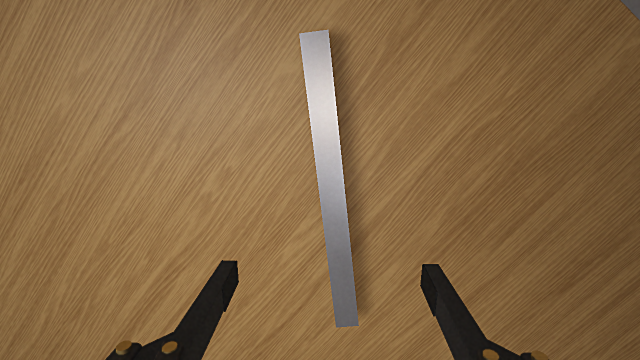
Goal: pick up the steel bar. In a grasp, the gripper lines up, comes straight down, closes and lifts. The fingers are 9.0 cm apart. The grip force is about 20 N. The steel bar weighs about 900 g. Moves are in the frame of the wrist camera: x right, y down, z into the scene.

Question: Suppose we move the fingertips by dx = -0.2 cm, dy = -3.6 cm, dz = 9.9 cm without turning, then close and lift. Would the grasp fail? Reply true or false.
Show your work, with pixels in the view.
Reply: Open fingertips: (264, 192) and (380, 193)
Their height above the table: 2.7 cm
Way in: clear.
Between the pads: nothing. They close 0.4 cm short of it.
Answer: true

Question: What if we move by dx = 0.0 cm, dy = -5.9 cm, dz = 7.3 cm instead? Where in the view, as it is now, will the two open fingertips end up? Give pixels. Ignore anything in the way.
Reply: (262, 160) and (390, 161)

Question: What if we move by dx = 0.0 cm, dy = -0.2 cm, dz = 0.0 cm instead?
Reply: (238, 266) and (421, 270)
